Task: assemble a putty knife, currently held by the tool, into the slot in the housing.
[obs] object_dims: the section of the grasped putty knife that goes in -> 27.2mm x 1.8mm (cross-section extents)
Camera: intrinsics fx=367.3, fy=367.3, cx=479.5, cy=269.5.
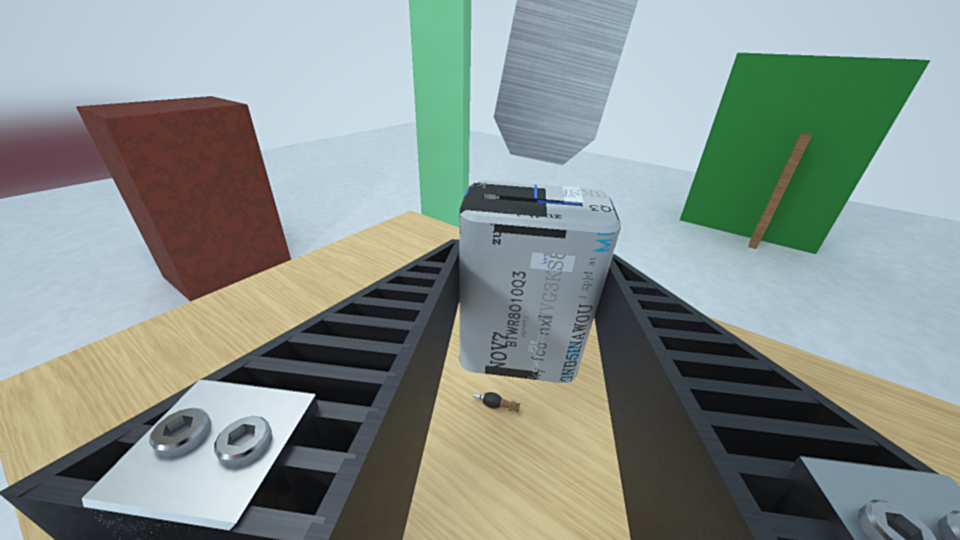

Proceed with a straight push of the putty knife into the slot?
Not yet. Swing the putty knife's rear end 7° left and 14° closer to the camera, pivoting on its tip. Twist it 9° clockwise, as seen from its rear end. Then push it straight in.
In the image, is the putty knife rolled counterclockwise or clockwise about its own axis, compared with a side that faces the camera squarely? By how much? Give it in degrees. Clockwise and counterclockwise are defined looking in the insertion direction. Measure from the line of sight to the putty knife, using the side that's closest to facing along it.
counterclockwise, 13°
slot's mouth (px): [532, 200]
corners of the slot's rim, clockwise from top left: [483, 194], [581, 202], [583, 206], [482, 198]
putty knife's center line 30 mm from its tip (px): [569, 30]
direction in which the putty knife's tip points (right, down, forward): [-0.20, 0.90, 0.39]
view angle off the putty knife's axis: 85°
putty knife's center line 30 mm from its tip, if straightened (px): [553, 24]
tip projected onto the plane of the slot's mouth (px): [531, 200]
